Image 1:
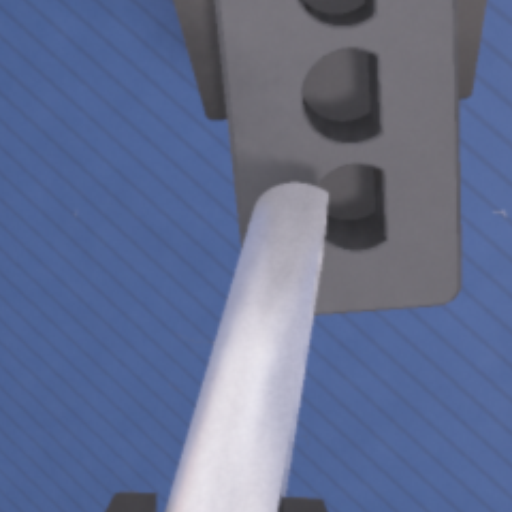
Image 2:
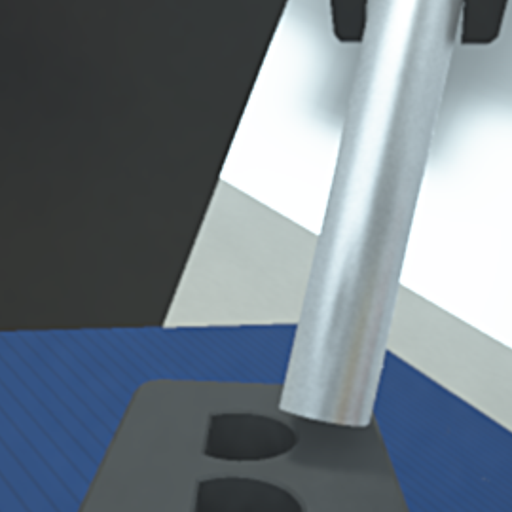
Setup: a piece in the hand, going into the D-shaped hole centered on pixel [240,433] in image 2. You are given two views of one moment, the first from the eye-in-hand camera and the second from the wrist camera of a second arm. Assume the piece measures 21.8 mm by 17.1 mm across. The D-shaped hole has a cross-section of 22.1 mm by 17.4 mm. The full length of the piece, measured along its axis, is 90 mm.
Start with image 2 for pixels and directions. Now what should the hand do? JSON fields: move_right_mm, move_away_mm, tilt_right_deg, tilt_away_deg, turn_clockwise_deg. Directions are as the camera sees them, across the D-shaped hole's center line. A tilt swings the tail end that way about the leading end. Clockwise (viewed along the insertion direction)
{"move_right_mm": -14.2, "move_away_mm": -0.1, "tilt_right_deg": -10, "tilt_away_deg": -14, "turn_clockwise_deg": -8}
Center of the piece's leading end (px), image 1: (299, 221)
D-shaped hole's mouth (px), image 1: (357, 209)
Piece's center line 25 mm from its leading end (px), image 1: (284, 294)
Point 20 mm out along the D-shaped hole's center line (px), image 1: (367, 243)
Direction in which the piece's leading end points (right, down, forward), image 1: [0.17, -0.52, 0.84]
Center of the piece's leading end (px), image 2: (314, 409)
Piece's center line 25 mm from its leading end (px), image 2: (342, 284)
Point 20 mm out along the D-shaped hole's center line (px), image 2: (244, 335)
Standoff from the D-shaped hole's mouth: 5.8 mm
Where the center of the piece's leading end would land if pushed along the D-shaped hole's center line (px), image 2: (312, 436)
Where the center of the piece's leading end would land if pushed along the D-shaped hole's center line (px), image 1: (298, 212)
